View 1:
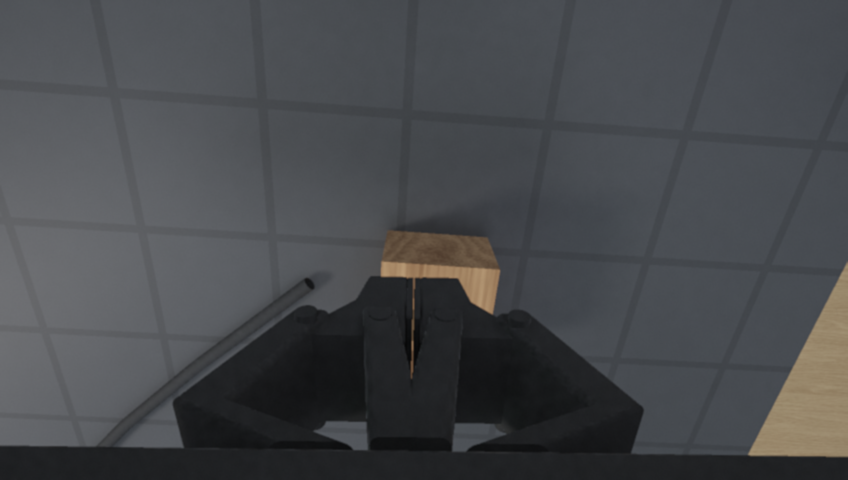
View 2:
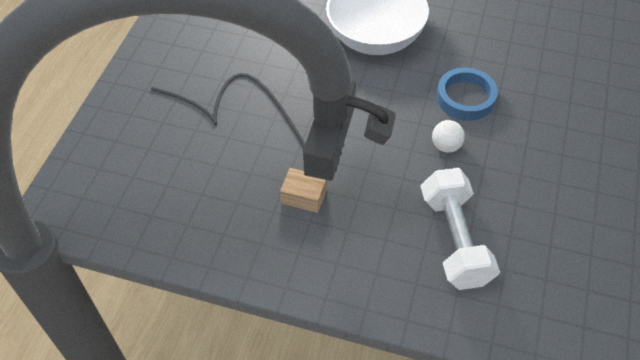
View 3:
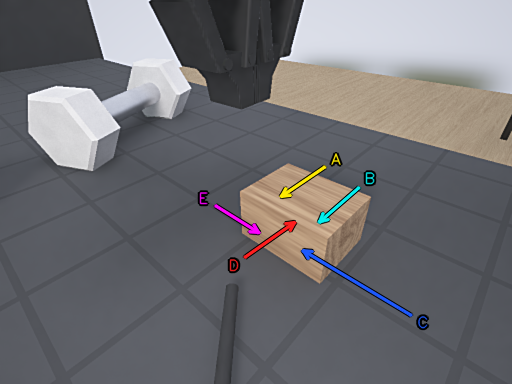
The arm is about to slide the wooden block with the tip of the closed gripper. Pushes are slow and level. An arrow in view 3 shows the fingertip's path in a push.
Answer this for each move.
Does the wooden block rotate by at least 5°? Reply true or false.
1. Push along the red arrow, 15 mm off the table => false
